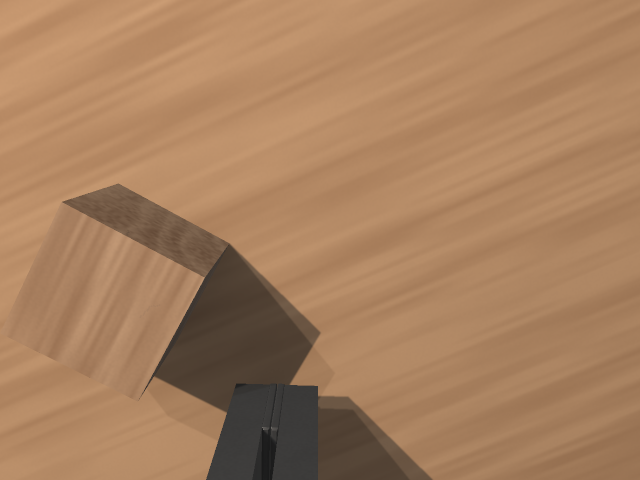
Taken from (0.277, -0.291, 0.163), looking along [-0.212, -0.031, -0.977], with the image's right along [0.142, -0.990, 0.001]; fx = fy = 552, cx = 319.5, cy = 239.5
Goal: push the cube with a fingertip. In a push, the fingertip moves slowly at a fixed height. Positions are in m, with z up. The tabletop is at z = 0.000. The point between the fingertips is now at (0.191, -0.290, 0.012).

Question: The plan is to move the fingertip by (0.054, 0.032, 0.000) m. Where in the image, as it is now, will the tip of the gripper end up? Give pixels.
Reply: (187, 220)

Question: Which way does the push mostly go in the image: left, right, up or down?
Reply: up

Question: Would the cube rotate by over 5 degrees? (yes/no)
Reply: yes

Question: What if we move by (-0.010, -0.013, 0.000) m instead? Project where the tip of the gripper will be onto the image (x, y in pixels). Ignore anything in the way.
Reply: (315, 443)

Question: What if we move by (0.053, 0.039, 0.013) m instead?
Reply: (146, 229)

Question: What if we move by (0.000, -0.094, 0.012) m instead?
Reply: (601, 474)

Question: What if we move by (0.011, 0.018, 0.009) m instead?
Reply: (217, 381)
